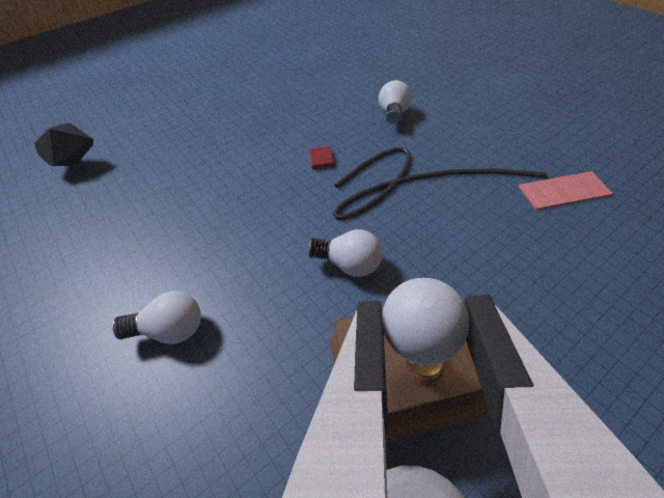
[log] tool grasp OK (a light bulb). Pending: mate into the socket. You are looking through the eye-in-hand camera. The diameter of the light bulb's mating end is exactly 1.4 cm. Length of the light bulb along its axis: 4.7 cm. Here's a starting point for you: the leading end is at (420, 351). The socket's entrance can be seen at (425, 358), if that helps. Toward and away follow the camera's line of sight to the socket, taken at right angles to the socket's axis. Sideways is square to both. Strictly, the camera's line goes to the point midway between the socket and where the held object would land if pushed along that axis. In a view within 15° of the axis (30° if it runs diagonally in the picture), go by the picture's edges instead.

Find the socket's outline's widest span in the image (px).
37
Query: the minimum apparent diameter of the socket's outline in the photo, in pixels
32
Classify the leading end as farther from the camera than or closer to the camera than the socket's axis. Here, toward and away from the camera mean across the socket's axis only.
Closer
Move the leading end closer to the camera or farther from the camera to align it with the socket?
Farther
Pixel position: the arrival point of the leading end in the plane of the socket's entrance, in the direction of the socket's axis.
(418, 359)
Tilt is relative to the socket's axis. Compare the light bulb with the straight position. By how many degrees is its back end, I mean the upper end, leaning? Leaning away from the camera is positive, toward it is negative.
-6°
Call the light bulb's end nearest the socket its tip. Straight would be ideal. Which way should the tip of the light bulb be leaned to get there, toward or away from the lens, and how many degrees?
Toward the lens, 6°
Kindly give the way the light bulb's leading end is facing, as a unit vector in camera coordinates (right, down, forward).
[0.14, 0.57, 0.81]
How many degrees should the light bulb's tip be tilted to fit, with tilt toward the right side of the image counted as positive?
-3°
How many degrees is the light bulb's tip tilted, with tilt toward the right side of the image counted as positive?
3°
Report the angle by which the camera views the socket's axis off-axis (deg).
24
